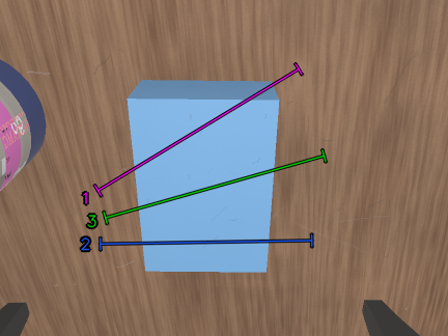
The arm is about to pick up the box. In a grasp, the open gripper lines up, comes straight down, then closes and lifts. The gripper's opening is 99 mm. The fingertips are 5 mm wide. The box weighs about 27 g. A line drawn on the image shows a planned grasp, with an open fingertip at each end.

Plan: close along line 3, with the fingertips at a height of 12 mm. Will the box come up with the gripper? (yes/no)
yes
